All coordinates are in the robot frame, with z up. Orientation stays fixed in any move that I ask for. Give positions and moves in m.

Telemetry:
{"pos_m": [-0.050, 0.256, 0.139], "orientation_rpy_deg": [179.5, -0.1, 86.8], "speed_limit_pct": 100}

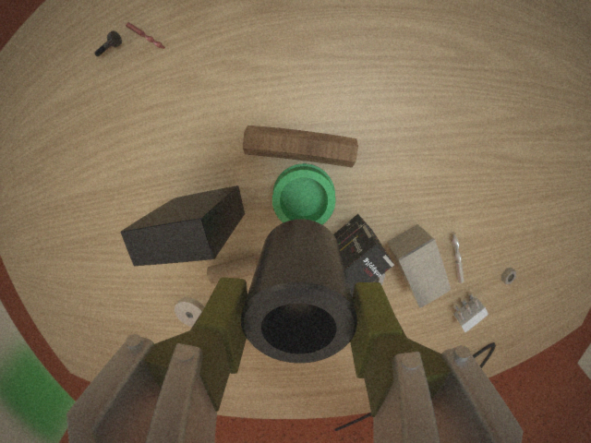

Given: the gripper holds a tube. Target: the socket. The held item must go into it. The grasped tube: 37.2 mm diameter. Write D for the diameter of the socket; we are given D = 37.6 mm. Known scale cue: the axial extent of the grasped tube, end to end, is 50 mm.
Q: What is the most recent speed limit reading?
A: 100%
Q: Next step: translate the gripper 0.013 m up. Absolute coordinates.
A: [-0.050, 0.256, 0.152]
